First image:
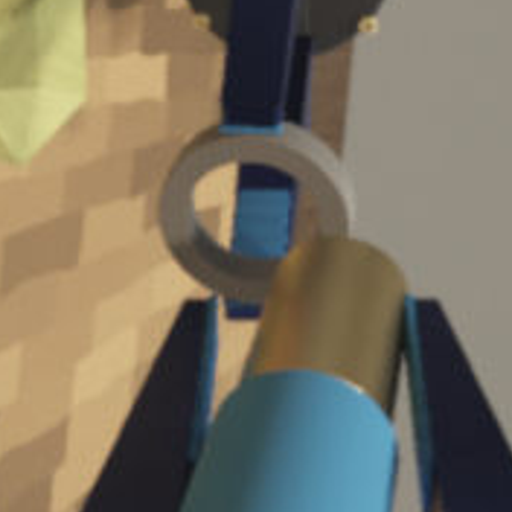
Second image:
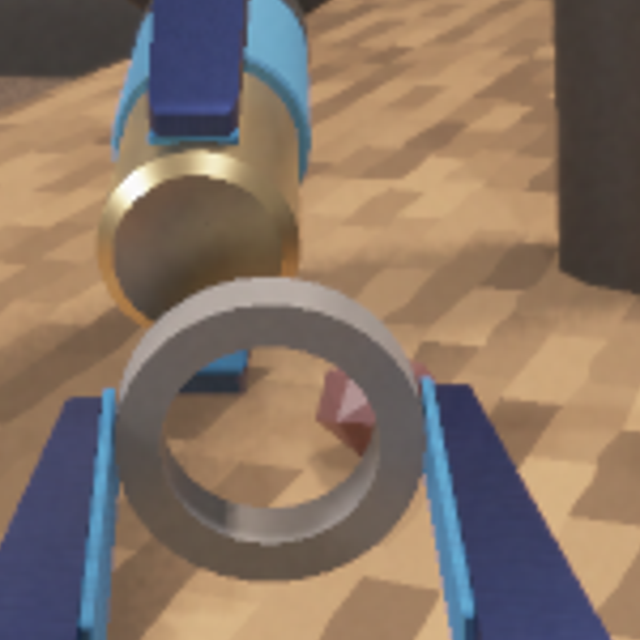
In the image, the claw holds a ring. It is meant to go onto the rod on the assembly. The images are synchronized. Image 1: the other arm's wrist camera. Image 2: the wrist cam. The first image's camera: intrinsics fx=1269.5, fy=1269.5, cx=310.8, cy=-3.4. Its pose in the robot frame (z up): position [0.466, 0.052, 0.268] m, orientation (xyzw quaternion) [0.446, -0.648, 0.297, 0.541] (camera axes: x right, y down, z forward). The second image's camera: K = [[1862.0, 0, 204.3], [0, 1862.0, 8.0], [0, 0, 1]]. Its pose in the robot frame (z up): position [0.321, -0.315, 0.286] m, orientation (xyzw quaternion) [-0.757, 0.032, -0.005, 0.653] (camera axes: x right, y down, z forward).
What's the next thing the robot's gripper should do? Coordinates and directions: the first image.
Swing the ring's rear end 3 deg right, pivoting on its leading end. Shift the ring 17.8 mm right and 3.1 mm farther from the camera. Then guide it straight on.
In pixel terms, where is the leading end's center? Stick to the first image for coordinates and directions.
(253, 222)
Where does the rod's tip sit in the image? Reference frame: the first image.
(342, 290)
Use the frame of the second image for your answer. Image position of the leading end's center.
(268, 414)
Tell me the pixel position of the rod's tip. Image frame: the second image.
(197, 255)
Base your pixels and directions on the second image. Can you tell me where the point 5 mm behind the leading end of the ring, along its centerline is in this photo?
(269, 437)
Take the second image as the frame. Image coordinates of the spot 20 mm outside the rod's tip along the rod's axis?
(188, 329)
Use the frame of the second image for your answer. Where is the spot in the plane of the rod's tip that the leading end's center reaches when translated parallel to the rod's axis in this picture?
(269, 388)
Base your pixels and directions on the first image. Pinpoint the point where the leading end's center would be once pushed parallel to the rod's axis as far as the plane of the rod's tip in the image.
(245, 242)
